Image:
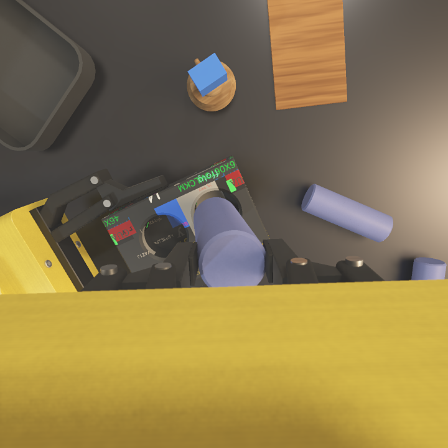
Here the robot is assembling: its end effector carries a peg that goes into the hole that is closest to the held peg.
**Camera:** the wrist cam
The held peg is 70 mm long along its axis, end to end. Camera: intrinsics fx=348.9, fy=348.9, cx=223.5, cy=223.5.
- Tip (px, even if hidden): (215, 218)
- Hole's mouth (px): (216, 213)
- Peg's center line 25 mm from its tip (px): (220, 230)
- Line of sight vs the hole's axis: 12°
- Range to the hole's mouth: 19.6 cm
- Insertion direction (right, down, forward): [0.01, -0.24, 0.97]
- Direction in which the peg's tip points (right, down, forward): [-0.11, -0.24, 0.97]

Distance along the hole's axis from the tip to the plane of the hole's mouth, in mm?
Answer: Unclear when looking along the axis: about 0 to 20 mm. A side view would settle it.
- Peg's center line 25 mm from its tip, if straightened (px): (213, 230)
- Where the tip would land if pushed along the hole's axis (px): (216, 214)

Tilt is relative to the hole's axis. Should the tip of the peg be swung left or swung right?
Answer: It should be swung right.

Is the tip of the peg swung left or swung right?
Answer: It's swung left.
